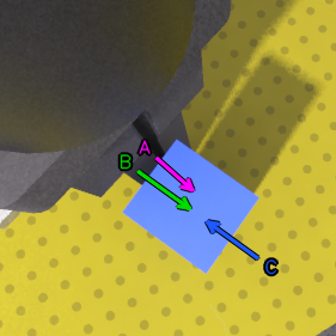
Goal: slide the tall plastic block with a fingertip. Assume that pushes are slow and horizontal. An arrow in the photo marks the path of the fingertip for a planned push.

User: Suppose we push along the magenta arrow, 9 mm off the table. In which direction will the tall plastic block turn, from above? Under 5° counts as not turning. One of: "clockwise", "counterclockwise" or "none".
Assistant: clockwise
